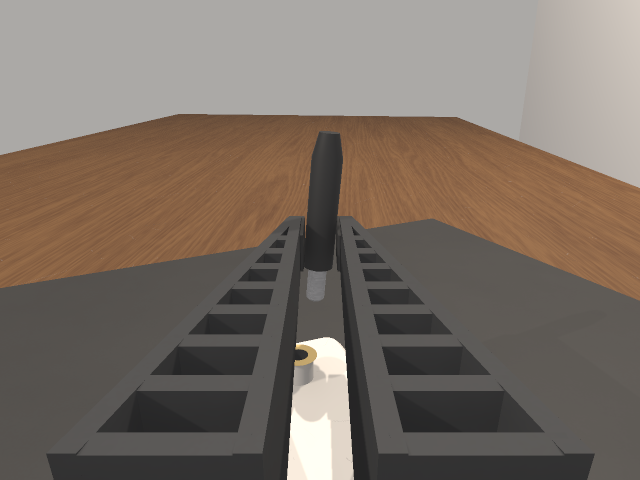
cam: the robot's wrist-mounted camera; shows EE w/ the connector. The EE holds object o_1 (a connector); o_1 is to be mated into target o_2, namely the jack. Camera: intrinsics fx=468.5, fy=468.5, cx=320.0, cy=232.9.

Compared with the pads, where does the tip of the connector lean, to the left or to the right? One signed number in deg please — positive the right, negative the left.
-5

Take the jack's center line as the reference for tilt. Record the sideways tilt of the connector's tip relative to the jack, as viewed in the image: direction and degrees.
Left, 4°

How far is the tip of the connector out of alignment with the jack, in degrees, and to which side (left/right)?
4 degrees, left

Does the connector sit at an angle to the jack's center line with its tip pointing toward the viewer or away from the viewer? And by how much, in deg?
0°

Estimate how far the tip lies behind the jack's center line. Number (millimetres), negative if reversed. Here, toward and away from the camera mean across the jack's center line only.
11.3

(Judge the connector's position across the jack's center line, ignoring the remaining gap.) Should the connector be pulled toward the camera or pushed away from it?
pulled

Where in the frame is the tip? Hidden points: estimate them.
[315, 298]

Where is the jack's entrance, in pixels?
[298, 354]

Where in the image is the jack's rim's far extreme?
[298, 349]

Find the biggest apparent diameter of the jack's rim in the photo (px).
20 px

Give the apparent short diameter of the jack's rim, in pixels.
11 px

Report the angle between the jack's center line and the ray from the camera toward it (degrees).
57°

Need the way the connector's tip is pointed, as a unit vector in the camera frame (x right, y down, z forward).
[-0.08, 0.94, 0.32]

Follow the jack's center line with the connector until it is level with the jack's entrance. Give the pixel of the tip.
[314, 334]

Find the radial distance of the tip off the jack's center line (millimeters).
12.4 mm
